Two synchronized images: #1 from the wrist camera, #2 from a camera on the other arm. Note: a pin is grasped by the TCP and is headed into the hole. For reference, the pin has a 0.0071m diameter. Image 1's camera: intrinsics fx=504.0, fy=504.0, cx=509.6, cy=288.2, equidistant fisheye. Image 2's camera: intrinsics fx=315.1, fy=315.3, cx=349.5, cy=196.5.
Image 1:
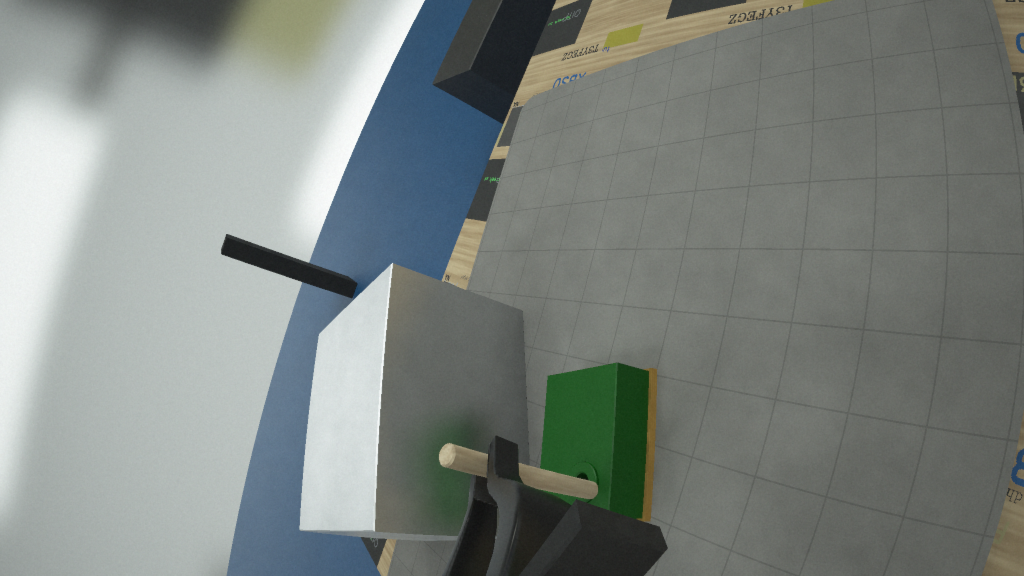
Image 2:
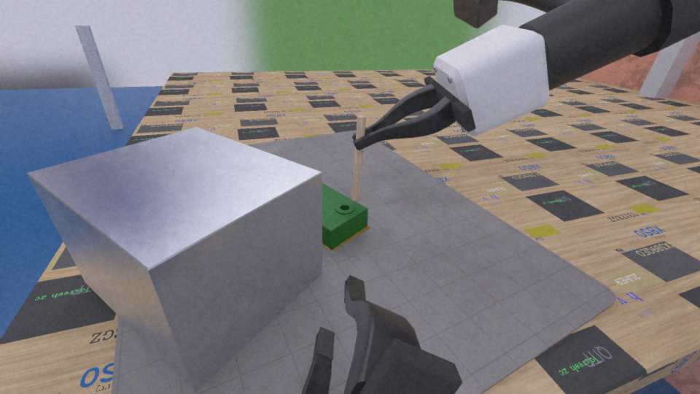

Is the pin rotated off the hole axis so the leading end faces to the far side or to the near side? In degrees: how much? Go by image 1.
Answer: Far side, 11°
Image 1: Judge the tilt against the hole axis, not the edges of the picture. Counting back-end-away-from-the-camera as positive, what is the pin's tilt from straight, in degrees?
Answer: -11 degrees
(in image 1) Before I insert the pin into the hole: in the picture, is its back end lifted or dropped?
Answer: Lifted
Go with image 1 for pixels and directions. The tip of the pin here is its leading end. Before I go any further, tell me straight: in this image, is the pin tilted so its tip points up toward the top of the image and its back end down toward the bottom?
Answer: No
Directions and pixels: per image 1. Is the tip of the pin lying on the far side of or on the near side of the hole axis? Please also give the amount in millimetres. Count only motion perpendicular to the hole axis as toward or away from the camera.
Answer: Near side, 10.3 mm
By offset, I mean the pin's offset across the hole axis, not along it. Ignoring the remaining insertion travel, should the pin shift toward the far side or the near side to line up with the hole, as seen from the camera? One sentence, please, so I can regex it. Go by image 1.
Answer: It should shift toward the far side.
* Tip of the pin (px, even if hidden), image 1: [591, 490]
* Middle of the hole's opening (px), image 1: [580, 482]
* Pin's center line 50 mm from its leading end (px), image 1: [502, 469]
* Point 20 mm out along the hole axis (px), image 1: [542, 480]
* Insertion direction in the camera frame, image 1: [0.81, 0.28, 0.51]
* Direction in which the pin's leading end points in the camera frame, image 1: [0.67, 0.42, 0.61]
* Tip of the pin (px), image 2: [355, 200]
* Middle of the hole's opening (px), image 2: [344, 207]
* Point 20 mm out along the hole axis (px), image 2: [344, 188]
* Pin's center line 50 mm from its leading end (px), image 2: [359, 145]
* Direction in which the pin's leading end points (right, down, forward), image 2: [-0.06, 0.93, 0.37]
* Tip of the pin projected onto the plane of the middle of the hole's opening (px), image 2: [355, 203]
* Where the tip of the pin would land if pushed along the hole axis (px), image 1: [598, 490]
